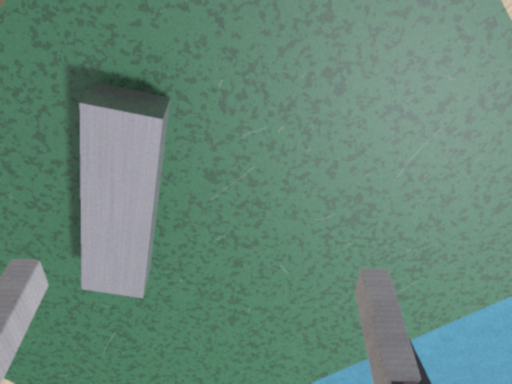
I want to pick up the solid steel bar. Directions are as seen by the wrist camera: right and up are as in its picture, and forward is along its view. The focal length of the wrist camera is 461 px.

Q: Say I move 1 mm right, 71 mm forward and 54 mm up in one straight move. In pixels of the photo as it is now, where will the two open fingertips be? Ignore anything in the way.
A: (136, 90) and (316, 95)

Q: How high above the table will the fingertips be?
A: 54 mm

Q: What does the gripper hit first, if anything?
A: Nothing

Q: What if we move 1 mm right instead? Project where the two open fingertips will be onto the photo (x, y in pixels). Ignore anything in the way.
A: (51, 272) and (363, 280)
